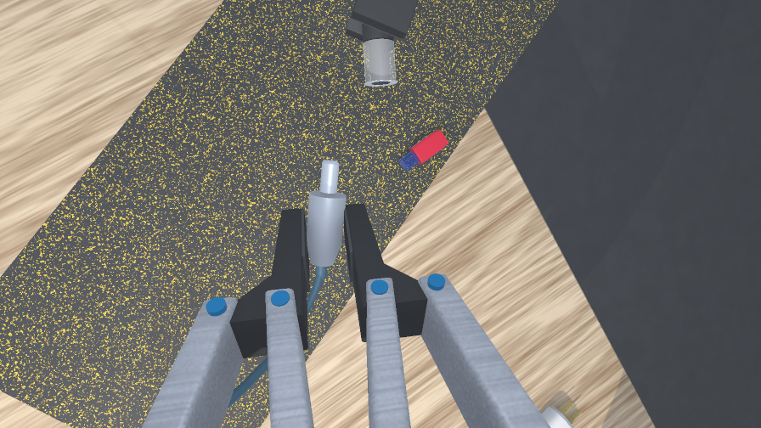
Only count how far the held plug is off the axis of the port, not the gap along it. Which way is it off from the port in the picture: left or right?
Left
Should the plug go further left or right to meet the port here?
right
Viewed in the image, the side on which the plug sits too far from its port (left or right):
Left
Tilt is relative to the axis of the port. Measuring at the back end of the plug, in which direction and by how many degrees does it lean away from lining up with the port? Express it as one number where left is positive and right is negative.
+10°
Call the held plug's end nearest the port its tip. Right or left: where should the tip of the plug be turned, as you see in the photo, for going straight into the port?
left
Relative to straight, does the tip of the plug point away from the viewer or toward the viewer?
toward
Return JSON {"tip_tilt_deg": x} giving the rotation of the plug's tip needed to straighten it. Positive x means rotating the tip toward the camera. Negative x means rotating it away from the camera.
{"tip_tilt_deg": -6}
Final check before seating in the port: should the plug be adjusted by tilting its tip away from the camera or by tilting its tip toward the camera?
It should be adjusted by tilting its tip 6° away from the camera.
